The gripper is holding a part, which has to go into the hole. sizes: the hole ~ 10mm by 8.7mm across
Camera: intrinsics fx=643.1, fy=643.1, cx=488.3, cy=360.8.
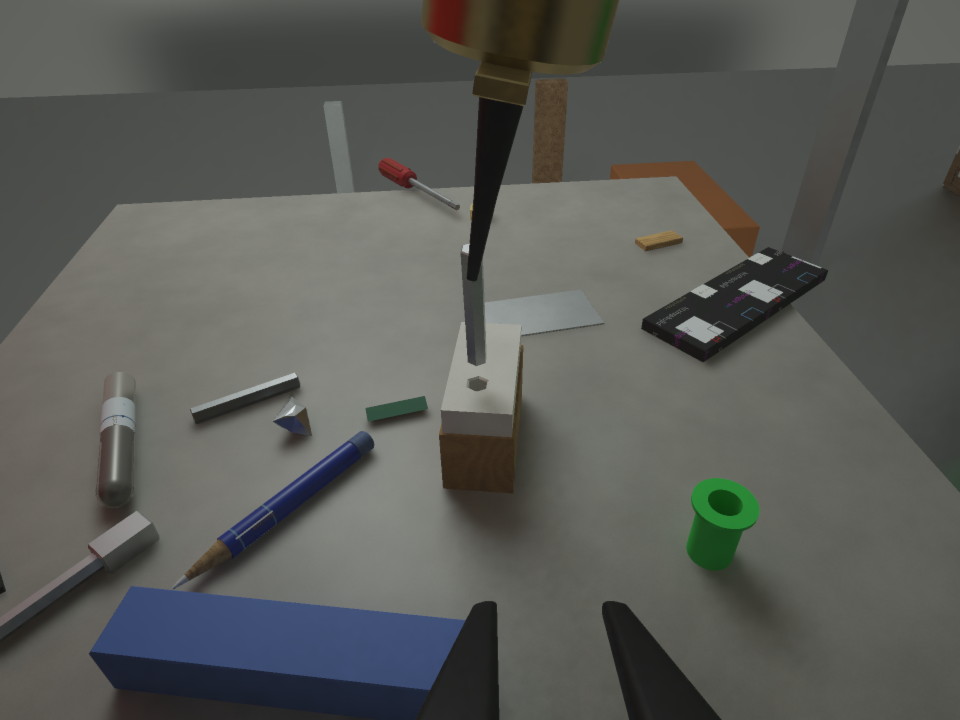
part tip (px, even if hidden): (477, 360)
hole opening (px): (477, 383)
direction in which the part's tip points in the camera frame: [0.03, 0.73, 0.68]
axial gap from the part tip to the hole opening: 14 mm
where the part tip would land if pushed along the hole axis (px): (477, 383)
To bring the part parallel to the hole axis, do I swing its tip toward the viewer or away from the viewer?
toward
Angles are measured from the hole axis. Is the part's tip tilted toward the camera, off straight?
No.
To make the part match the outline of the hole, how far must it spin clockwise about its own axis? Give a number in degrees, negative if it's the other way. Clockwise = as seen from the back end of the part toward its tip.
0
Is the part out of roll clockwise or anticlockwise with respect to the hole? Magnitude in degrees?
0°
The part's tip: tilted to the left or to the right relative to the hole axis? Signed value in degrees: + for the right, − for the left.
1
